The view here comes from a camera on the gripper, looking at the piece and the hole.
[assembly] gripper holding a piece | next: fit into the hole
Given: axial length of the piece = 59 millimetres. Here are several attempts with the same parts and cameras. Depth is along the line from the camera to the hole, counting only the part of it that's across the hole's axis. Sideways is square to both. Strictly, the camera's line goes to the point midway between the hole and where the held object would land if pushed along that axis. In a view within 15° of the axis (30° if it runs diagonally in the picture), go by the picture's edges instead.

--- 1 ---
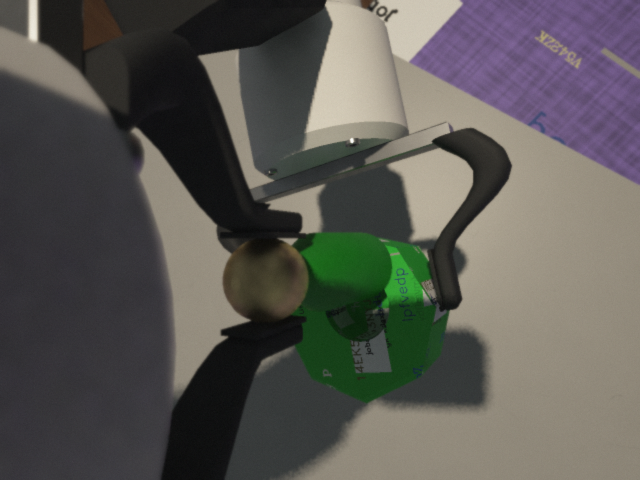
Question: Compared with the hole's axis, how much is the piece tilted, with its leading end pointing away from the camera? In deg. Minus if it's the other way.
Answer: -3.0
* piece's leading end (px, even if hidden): [362, 265]
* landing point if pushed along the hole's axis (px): [362, 264]

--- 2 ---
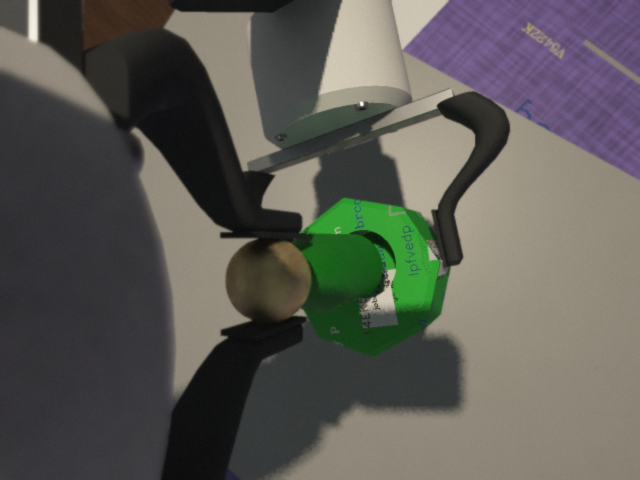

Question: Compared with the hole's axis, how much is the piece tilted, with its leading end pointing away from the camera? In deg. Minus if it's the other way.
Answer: -0.4
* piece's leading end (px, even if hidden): [352, 266]
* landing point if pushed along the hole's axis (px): [361, 264]

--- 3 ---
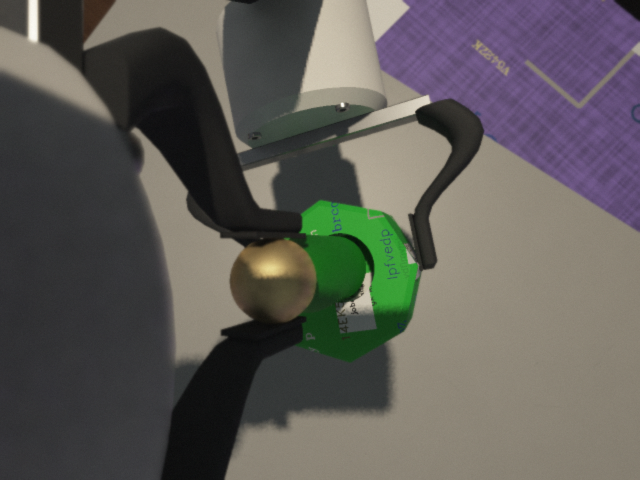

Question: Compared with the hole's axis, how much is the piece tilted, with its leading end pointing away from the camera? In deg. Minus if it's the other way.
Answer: -0.2
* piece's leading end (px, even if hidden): [335, 267]
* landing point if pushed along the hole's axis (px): [337, 267]

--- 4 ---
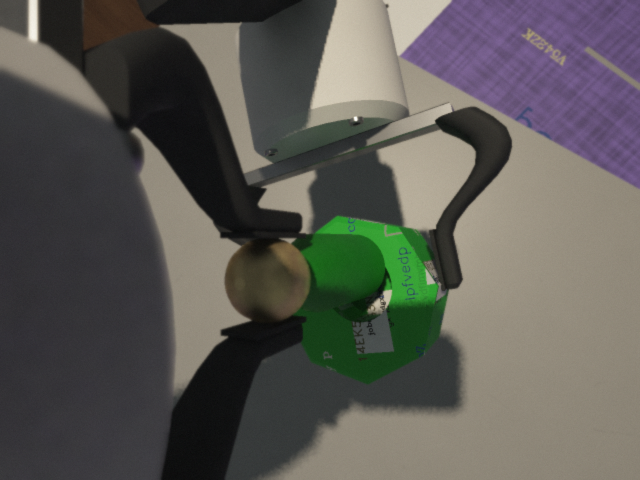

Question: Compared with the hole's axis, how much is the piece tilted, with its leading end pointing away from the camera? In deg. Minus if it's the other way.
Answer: -2.0
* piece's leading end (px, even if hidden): [354, 266]
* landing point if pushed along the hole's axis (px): [355, 266]

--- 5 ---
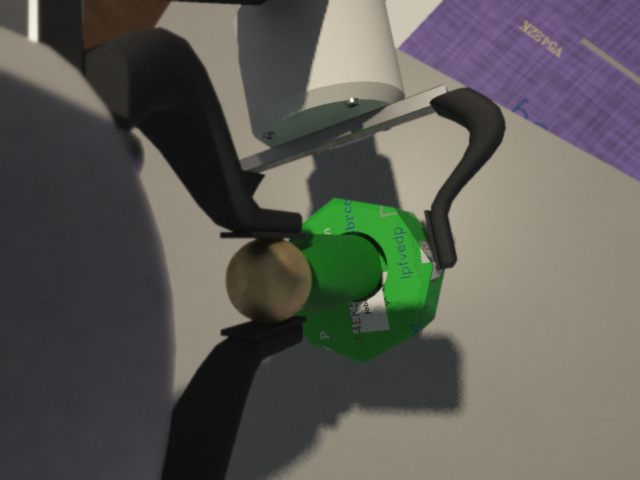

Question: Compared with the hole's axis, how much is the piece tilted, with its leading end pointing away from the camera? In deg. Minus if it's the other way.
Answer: 0.0
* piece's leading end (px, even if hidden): [351, 266]
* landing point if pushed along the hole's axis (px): [353, 266]

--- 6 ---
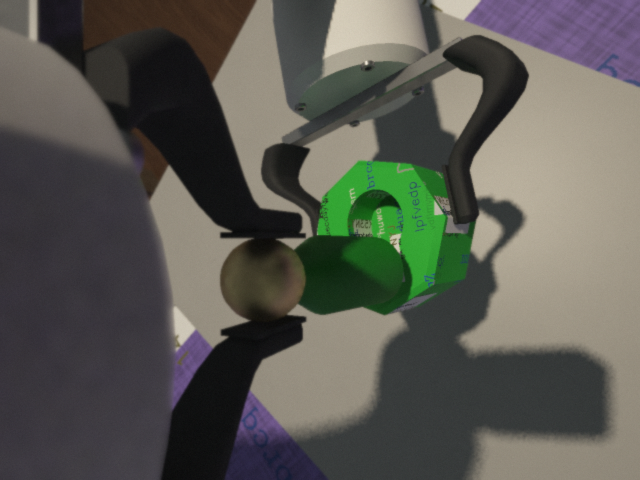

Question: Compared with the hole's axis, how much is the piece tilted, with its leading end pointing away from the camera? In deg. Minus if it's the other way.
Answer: 2.6
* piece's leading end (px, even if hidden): [374, 270]
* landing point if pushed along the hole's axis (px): [392, 268]

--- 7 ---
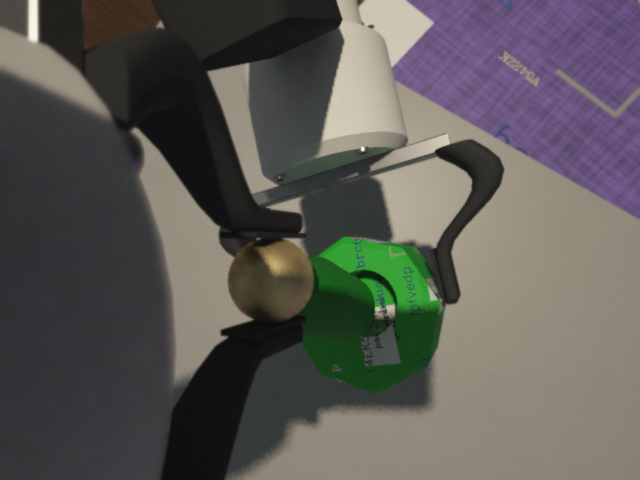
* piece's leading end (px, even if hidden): [344, 307]
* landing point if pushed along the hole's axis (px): [355, 302]

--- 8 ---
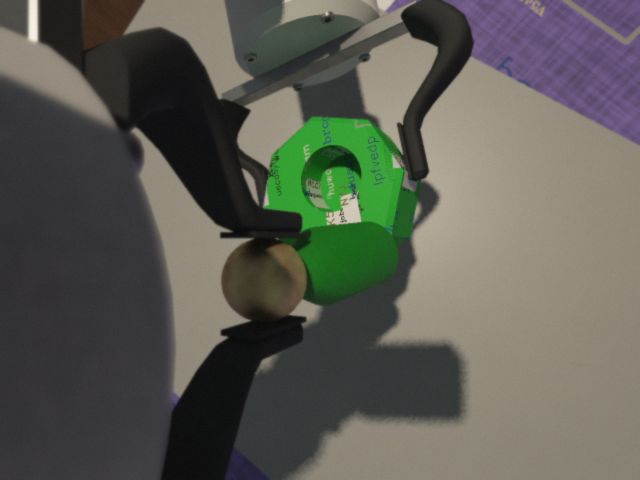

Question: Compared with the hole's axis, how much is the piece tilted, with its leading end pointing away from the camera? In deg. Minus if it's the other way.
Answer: -8.3
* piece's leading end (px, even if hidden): [368, 254]
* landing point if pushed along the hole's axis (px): [373, 253]
